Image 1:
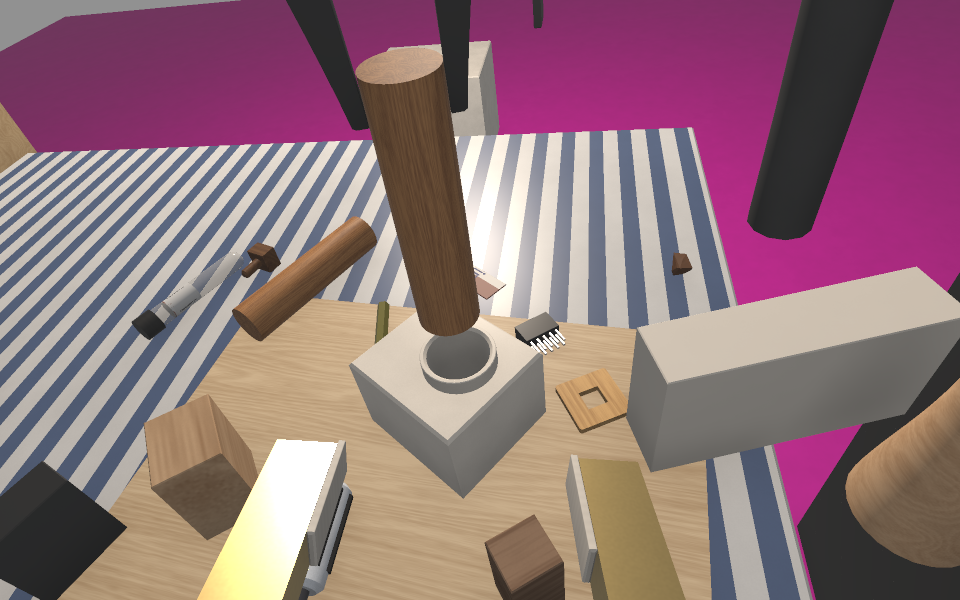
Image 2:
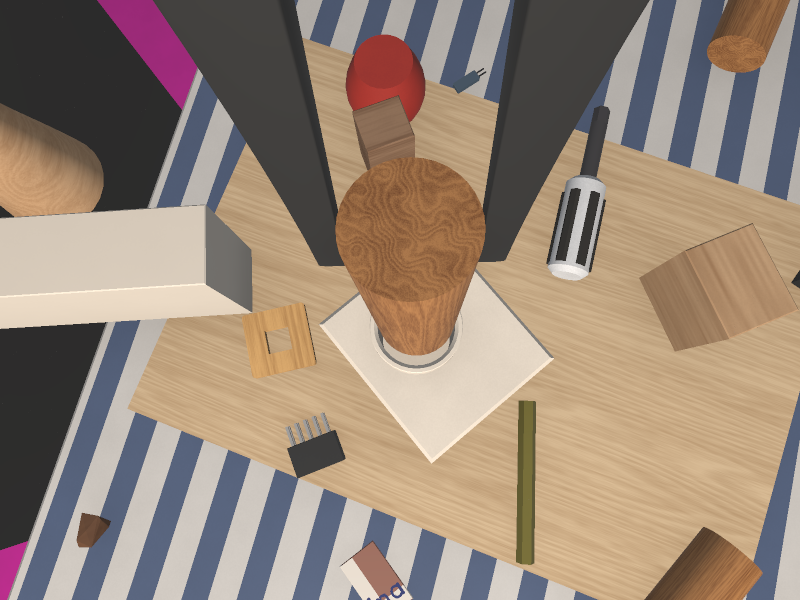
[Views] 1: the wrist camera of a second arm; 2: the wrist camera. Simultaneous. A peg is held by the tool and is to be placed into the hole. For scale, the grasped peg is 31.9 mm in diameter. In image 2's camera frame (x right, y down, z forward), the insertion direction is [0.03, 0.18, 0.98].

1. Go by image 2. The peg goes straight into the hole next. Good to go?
Yes. It's lined up and straight, so slide it straight in.

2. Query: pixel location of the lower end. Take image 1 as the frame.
(449, 313)

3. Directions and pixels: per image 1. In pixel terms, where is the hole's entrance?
(457, 351)

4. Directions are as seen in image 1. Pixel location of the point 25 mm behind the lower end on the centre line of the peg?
(442, 277)

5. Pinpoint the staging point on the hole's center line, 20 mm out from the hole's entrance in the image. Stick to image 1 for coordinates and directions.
(452, 327)

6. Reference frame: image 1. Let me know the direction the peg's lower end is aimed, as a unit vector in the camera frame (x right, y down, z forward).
[0.11, 0.71, 0.69]

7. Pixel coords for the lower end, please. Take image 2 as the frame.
(416, 317)

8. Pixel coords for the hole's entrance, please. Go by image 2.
(416, 326)

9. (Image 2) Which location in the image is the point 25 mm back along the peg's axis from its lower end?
(415, 307)

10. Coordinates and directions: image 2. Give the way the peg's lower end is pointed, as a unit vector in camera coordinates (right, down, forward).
[0.04, 0.18, 0.98]

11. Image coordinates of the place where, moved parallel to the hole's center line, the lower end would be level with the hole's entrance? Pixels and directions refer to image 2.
(416, 326)

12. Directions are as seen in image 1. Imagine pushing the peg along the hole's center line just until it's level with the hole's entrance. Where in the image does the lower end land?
(457, 351)
